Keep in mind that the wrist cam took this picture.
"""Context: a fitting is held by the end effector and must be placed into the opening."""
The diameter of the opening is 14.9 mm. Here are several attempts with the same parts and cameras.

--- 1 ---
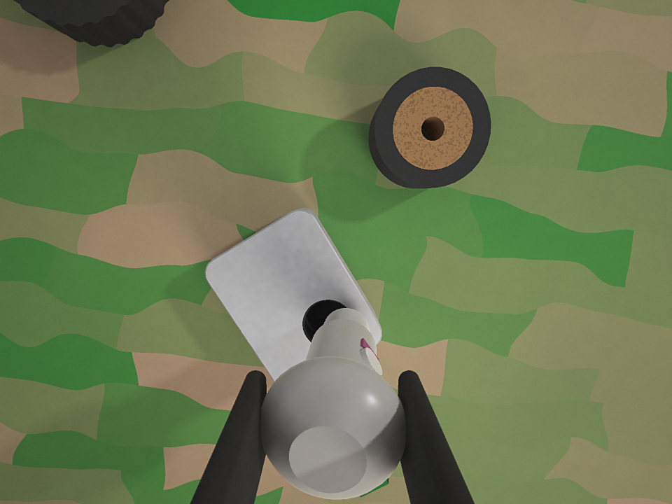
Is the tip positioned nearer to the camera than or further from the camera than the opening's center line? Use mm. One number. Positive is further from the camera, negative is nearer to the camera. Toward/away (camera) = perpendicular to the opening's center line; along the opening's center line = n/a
1
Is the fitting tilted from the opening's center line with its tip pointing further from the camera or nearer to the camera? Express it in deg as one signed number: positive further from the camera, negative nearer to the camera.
-4
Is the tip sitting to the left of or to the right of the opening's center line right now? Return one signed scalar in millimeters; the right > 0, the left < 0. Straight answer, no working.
6
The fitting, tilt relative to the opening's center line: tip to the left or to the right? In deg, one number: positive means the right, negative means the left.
7
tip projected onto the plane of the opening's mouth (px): x=345, y=324

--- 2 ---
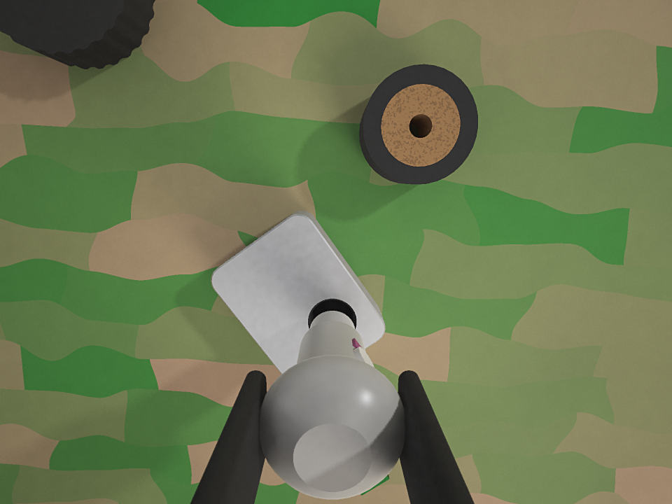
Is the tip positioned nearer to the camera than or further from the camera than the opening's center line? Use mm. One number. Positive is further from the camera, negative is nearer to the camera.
0
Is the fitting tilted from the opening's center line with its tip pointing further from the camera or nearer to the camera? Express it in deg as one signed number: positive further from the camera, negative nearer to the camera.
0
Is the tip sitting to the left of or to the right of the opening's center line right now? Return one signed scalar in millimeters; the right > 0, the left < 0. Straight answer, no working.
0
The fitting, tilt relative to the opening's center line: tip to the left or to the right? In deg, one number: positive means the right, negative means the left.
0
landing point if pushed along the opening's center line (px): x=332, y=322

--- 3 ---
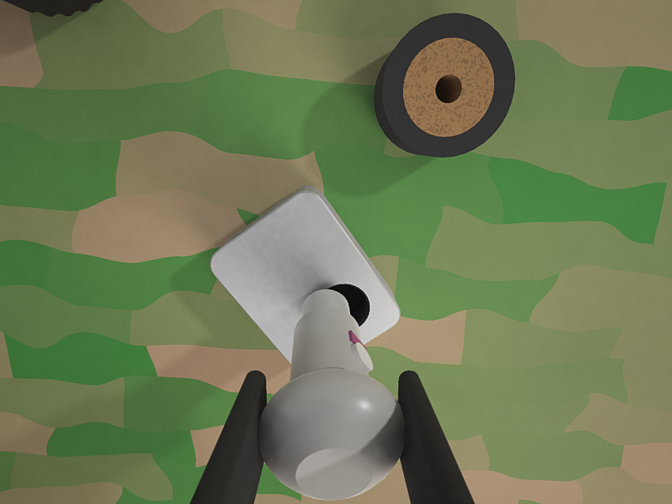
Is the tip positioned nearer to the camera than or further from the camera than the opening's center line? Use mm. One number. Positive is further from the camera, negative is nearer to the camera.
-1
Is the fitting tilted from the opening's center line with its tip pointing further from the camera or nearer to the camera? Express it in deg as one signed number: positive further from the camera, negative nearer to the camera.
-7
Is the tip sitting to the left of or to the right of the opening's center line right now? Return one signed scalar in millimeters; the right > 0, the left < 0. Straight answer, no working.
-5
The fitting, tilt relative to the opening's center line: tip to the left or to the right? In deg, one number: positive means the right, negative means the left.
-1
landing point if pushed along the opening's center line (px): x=325, y=307
